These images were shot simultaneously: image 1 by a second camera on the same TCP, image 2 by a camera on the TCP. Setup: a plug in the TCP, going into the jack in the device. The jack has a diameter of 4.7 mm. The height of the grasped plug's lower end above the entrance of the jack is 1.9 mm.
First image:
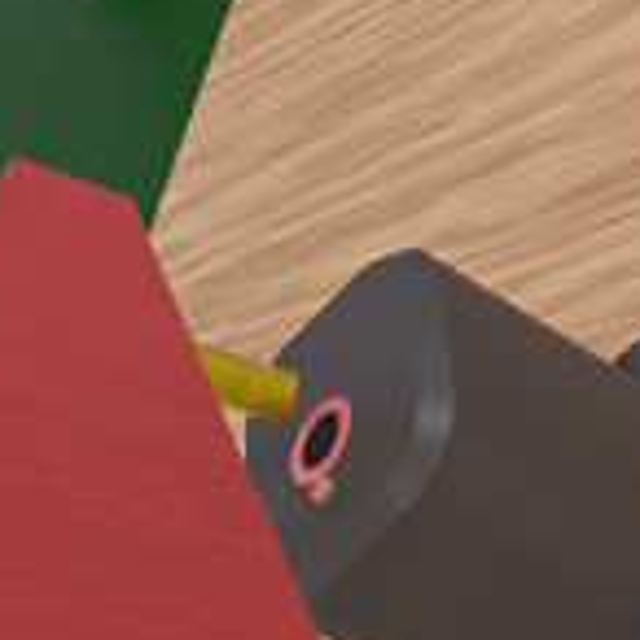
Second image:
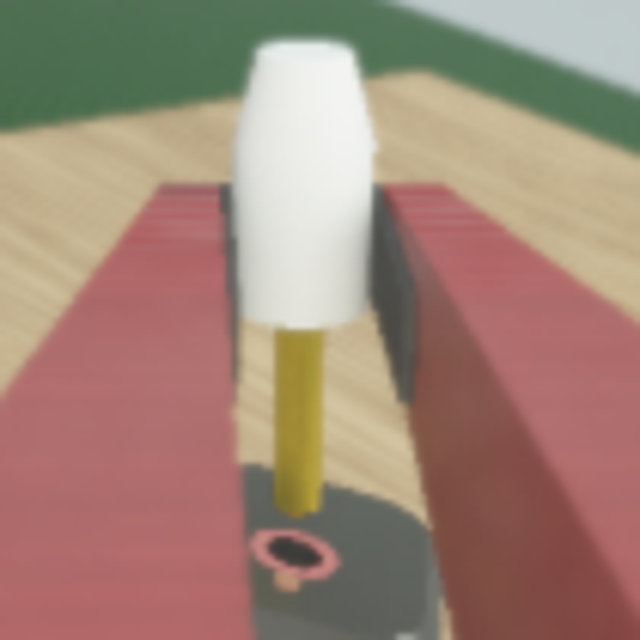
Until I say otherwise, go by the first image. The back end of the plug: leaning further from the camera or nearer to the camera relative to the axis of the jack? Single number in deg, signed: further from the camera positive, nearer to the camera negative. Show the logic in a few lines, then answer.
If it were straight, the plug would be seen about 63° from end-on
It's seen about 71° from end-on
Its back end leans 71 - 63 = 8° further from the camera, so its tip points nearer to the camera
Final answer: 8

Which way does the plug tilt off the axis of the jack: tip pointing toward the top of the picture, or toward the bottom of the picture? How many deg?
up, 10°

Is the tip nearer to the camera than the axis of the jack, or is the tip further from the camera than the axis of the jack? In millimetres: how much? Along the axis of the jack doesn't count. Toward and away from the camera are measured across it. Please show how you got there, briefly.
The first image: tip at [293, 400], jack at [320, 440]
The second image: tip at [296, 509], jack at [294, 553]
Let g be the gap along the axis, d the offset away from the first image's camera, and s the offset downward in the first image
s ≈ -1.6 mm
In the first image it looks 3.3 mm out along the axis: 0.89 g + 0.46 d = 3.3
In the second image it looks -0.7 mm across the axis (right is positive): -0.6 d - 0.8 s = -0.7
Solving: g = 2.0 mm, d = 3.3 mm
Final answer: further, 3.3 mm
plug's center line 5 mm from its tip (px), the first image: [233, 380]
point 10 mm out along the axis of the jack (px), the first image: [214, 381]
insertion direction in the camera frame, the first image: [0.78, 0.52, 0.33]
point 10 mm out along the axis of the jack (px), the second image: [323, 444]
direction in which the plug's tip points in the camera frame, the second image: [0.00, 0.96, 0.29]
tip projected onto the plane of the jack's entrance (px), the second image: [291, 529]
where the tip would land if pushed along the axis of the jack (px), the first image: [313, 411]

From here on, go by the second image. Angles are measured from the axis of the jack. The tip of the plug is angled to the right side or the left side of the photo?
It is angled to the right side.

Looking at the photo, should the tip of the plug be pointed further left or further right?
It should be pointed further left.
